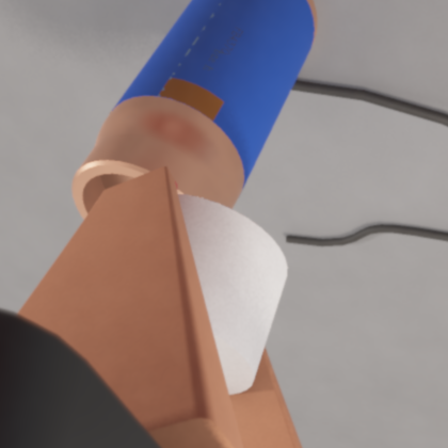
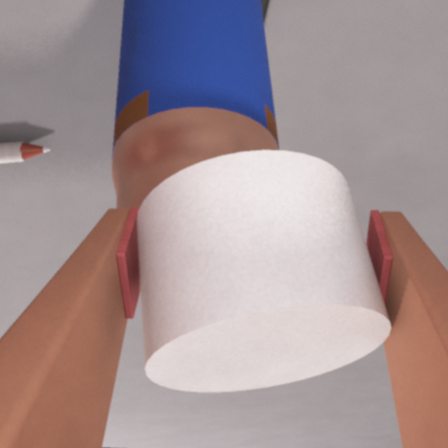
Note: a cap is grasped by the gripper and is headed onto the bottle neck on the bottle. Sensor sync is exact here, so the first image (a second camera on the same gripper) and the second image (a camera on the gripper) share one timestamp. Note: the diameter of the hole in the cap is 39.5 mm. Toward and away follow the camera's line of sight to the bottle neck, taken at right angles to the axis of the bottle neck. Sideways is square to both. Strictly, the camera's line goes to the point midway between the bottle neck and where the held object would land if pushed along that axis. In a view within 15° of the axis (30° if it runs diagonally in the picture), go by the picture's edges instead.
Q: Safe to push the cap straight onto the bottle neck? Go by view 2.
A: No. Tilt the cap's back end 5° left, pivoting on its leading end. Shift the cap 10.0 mm left and 16.2 mm farther from the camera. Then slide it straight on.
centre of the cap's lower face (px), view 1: (203, 250)
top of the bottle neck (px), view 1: (137, 219)
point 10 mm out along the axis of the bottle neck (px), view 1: (120, 248)
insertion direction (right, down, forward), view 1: [0.35, -0.77, 0.53]
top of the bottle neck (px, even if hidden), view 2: (199, 244)
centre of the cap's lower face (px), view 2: (244, 214)
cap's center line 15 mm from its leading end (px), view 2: (256, 281)
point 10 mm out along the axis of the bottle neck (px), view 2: (200, 285)
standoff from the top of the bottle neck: 2.1 mm
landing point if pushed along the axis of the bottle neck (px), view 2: (243, 205)
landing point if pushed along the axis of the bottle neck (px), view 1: (206, 244)
